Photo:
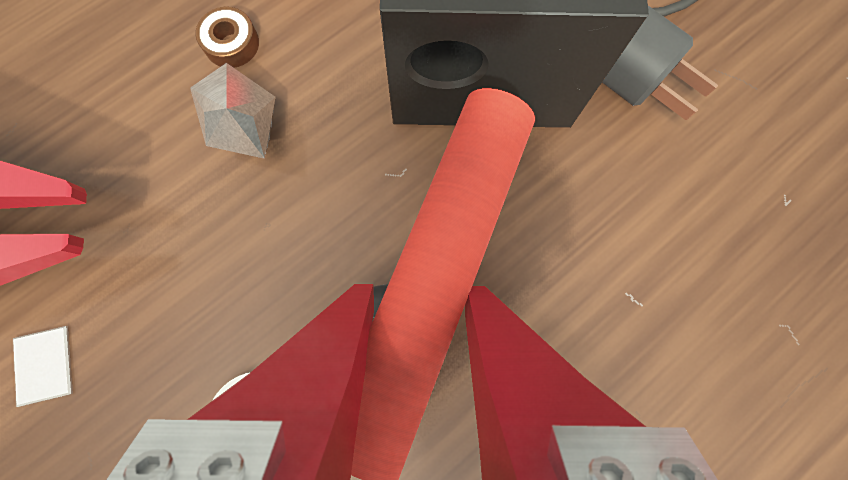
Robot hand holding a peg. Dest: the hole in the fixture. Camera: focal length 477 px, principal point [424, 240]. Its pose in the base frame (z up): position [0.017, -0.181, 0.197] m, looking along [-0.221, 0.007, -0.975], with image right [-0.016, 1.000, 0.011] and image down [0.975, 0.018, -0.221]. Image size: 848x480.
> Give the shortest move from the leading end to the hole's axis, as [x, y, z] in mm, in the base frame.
[0.0, -15.1, -3.9]
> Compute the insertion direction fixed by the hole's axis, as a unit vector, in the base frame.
[-1.00, 0.00, 0.00]
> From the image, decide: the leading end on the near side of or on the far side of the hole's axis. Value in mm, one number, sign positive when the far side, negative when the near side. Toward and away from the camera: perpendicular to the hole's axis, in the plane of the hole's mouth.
-2.2
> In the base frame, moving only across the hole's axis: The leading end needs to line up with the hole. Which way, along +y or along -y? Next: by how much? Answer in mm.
15.1 mm -y
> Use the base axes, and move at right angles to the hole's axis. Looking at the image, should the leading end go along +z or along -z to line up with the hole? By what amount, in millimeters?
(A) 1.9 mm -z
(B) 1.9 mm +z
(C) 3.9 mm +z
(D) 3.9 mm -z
D
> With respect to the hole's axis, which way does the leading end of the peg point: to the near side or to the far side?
Far side
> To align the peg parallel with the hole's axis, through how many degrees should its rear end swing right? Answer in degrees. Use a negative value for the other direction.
+21
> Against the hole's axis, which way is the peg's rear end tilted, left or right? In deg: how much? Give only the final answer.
21 degrees left
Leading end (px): [500, 111]
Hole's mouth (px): [446, 66]
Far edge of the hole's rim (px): [448, 86]
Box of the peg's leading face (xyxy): [466, 88, 534, 131]
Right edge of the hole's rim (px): [482, 65]
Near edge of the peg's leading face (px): [502, 91]
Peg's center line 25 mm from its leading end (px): [469, 188]
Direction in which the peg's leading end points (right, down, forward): [0.37, -0.90, 0.22]
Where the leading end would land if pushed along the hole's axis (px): [499, 60]
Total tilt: 21 degrees
